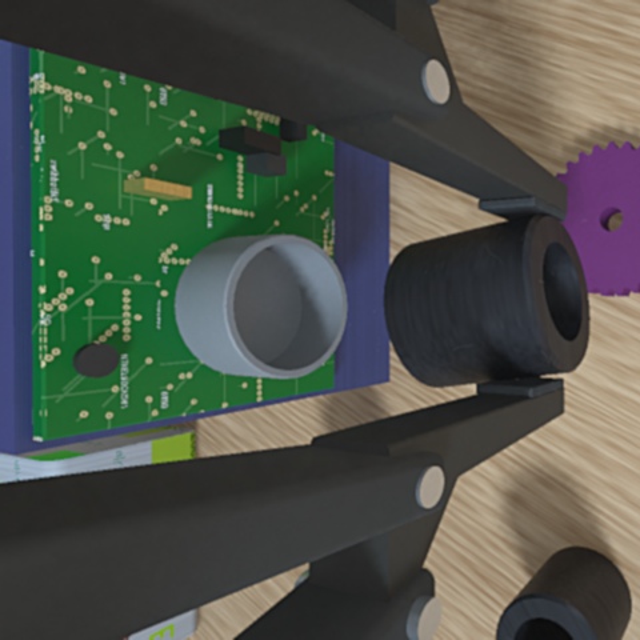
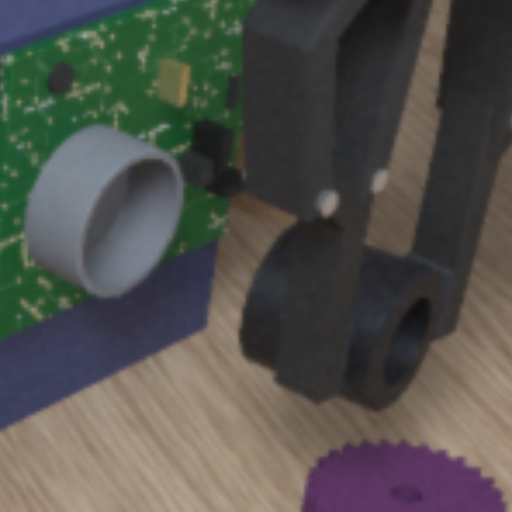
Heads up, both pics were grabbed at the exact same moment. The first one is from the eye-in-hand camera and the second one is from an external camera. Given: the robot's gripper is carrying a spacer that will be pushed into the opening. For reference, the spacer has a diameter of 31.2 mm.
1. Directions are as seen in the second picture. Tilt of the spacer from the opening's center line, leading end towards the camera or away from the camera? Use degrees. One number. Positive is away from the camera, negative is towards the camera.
-8

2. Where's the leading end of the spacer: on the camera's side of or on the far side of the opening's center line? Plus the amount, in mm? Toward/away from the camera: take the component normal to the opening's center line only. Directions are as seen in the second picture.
camera's side, 2.4 mm

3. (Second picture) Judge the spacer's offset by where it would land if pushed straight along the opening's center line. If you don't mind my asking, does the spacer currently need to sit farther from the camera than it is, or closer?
farther

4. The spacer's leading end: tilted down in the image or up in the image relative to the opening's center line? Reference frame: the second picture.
down

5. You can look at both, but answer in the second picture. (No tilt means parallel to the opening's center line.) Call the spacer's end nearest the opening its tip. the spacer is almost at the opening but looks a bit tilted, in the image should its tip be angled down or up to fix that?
its tip should be angled up.
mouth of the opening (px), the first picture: (294, 306)
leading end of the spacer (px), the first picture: (434, 314)
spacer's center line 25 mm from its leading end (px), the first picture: (540, 295)
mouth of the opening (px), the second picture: (131, 225)
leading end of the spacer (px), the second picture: (278, 292)
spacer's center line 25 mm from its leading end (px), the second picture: (385, 333)
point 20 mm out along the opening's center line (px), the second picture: (199, 258)
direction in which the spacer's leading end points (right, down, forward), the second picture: [-0.78, -0.39, 0.50]
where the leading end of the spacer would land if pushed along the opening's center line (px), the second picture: (127, 218)
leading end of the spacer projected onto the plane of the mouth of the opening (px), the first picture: (287, 312)

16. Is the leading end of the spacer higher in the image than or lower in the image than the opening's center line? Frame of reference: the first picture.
lower
